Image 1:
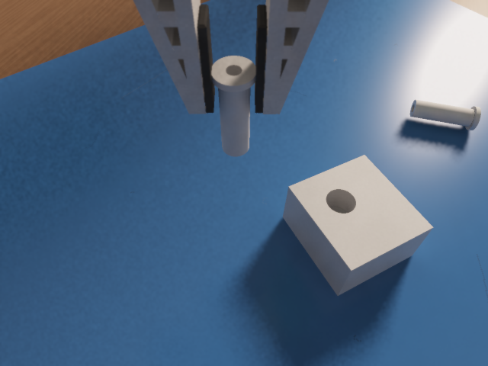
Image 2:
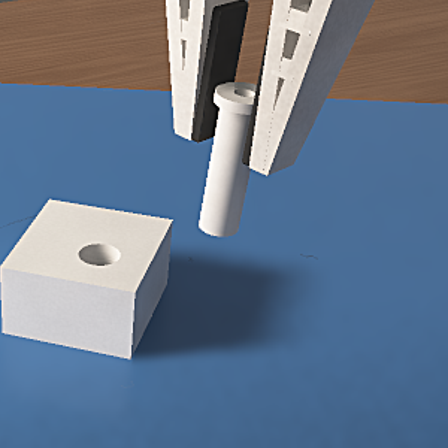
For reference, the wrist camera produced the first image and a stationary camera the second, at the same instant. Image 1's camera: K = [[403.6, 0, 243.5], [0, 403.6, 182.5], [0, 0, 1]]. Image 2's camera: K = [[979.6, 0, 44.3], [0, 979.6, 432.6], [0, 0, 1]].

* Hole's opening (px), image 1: [341, 201]
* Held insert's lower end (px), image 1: [235, 145]
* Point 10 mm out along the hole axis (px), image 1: [347, 183]
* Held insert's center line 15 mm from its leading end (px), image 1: [234, 110]
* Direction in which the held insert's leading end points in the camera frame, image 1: [0.00, 0.57, 0.82]
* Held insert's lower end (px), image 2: [218, 226]
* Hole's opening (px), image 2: [99, 254]
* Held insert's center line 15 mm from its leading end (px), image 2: [231, 159]
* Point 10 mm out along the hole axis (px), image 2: [100, 218]
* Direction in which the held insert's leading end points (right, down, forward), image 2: [-0.06, 0.76, 0.65]
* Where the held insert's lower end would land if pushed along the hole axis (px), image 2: [206, 321]
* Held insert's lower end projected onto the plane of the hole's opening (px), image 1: [234, 193]
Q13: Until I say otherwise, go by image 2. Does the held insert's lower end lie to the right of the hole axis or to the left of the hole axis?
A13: Right
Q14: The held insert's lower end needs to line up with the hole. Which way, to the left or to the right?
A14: Left
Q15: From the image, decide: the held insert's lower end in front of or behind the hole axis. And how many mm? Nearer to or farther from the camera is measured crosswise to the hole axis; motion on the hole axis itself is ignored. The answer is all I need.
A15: In front, 26 mm
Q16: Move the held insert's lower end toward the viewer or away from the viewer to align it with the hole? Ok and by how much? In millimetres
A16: Away, 26 mm
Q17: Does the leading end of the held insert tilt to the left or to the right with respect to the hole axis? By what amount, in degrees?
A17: Left, 4 deg
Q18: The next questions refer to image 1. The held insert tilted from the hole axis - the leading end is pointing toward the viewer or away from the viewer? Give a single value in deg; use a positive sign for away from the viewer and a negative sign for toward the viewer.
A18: 4
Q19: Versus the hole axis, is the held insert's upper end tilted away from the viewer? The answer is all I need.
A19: No
